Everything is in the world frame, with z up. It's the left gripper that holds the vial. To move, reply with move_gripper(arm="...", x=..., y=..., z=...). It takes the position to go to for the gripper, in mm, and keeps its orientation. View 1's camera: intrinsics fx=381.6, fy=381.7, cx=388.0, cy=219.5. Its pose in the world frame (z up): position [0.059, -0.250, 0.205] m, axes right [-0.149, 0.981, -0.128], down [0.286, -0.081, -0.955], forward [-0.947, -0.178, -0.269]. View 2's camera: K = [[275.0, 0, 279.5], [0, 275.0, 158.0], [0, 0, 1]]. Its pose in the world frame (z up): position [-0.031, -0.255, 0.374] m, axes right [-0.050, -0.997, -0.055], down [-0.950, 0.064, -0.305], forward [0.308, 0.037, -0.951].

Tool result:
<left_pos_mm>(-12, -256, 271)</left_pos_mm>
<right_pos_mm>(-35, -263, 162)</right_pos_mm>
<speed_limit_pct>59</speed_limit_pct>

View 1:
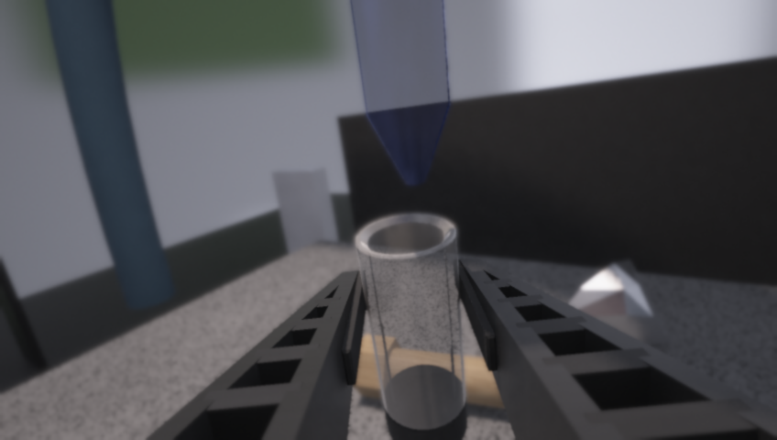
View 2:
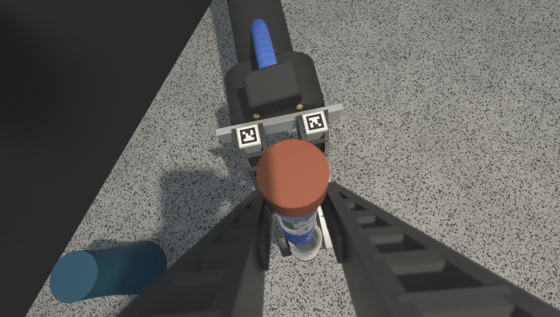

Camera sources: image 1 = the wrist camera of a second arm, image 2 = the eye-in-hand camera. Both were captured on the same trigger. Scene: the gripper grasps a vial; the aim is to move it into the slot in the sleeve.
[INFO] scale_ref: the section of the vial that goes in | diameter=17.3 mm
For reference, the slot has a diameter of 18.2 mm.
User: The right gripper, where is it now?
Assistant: (-35, -263, 162)

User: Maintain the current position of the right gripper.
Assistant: move_gripper(arm="right", x=-35, y=-263, z=162)
